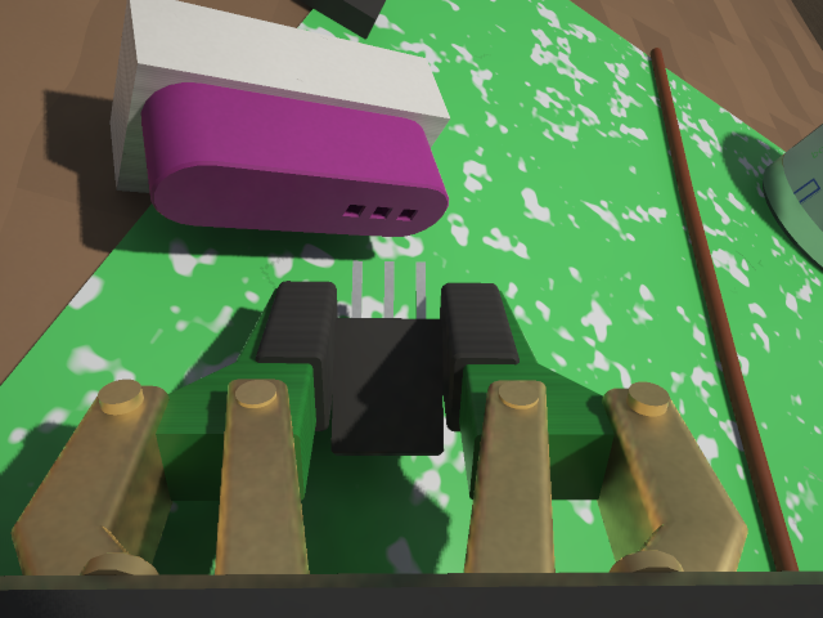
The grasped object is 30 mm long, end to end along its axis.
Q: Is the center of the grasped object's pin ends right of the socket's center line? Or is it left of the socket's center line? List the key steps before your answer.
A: Tip at (389, 263), socket at (381, 213)
Gap along the axis ≈ 9.7 mm
Pushed straight in, it lands at (374, 214)
Its miss has a component of 7.2 px left
Scale that way ≈ 5.95 px/mm
Offset = 7.2 / 5.95 = 1.2 mm
=> left
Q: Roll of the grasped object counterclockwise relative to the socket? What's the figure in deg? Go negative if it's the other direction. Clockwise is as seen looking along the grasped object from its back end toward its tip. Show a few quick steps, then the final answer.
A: Across its tip, its midline runs from (353, 262) to (425, 263)
Matched to the socket, that would run from (356, 256) to (420, 269)
So it's rolled about 27° counterclockwise
=> +27
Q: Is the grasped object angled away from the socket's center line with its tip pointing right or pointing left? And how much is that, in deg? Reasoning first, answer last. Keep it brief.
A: Tip at (389, 263)
30 mm back along its center line: (387, 453)
If it were straight, that would be at (443, 439)
The difference has a component of 58.6 px left
At about 6.9 px/mm, that's 58.6 / 6.9 = 8.5 mm
Its back end leans asin(8.5 / 30) = 16° that way, so its tip points right
=> right, 16°
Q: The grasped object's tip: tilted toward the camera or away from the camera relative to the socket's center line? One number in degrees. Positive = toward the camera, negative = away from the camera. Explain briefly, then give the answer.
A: If it were straight, the grasped object would be seen about 60° from end-on
It's seen about 69° from end-on
Its back end leans 69 - 60 = 9° away from the camera, so its tip points toward the camera
=> +9
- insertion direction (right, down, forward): [-0.27, -0.86, 0.43]
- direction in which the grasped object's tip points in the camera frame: [0.00, -0.96, 0.29]
